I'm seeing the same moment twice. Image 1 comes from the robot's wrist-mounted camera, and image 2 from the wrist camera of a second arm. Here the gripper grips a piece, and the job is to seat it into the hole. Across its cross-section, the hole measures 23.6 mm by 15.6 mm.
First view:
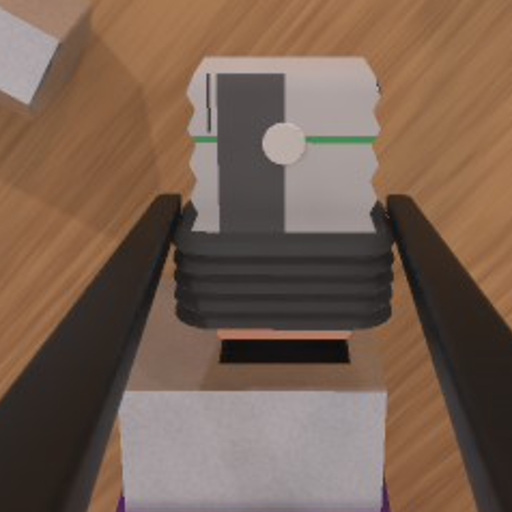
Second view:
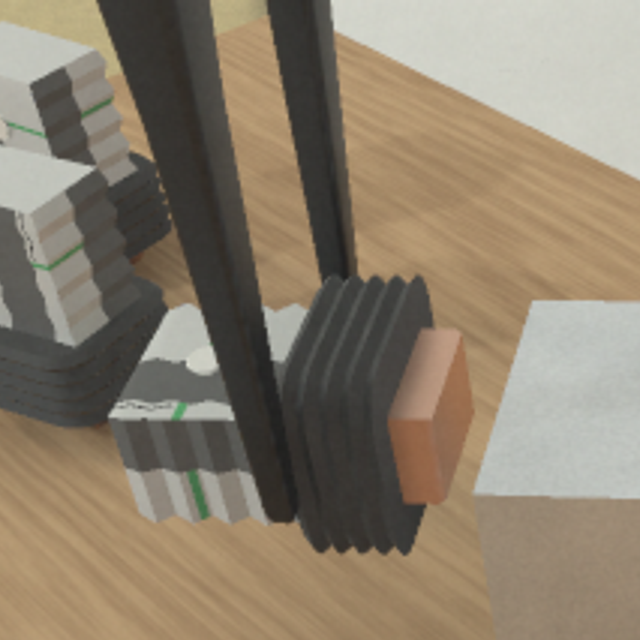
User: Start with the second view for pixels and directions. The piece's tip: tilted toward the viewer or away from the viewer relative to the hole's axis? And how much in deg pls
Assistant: 0°
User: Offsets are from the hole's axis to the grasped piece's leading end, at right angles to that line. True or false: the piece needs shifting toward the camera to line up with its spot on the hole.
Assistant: False
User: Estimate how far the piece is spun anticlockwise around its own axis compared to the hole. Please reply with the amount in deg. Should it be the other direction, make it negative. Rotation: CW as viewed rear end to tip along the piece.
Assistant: 0
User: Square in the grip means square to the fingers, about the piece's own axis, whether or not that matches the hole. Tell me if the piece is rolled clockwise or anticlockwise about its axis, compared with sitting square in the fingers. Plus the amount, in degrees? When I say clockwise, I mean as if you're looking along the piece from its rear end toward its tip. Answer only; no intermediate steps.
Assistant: 0°
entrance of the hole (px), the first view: [284, 341]
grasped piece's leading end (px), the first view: [283, 320]
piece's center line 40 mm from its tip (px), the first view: [284, 100]
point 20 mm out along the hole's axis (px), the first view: [285, 245]
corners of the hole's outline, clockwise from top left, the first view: [226, 322], [342, 322], [348, 362], [221, 362]
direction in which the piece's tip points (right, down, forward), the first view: [0.00, 0.96, 0.29]
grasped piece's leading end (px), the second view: [454, 415]
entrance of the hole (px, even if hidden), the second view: [525, 467]
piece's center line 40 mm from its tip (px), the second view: [191, 411]
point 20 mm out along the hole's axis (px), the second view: [394, 464]
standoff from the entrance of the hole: 9.4 mm
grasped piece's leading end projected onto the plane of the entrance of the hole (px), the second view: [517, 416]
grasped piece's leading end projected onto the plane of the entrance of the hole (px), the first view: [283, 366]
